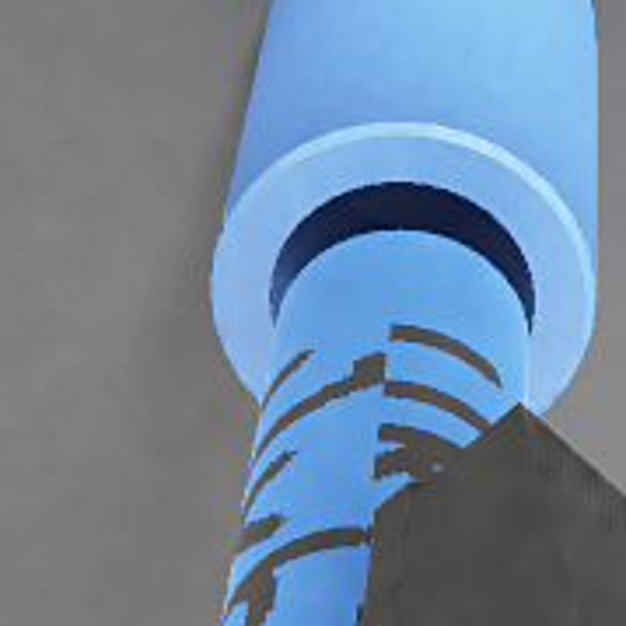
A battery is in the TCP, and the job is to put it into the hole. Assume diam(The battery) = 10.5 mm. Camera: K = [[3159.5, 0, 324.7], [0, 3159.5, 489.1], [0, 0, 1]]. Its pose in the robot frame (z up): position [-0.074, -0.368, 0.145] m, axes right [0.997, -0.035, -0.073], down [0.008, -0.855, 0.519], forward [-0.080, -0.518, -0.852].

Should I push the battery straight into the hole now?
Yes. It's lined up and straight, so slide it straight in.
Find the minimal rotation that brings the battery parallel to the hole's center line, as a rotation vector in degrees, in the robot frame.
[0, 0, 0]
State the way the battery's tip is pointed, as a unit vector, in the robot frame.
[0.00, 0.00, -1.00]
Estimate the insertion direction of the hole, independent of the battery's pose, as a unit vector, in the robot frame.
[0.00, 0.00, -1.00]
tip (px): [402, 339]
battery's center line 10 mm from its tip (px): [388, 463]
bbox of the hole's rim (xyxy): [269, 182, 534, 416]
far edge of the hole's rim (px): [389, 416]
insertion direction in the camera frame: [0.07, -0.52, 0.85]
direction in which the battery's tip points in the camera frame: [0.07, -0.52, 0.85]
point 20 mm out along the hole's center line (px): [373, 557]
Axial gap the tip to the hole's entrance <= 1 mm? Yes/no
no
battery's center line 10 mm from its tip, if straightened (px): [388, 464]
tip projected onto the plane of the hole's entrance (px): [406, 306]
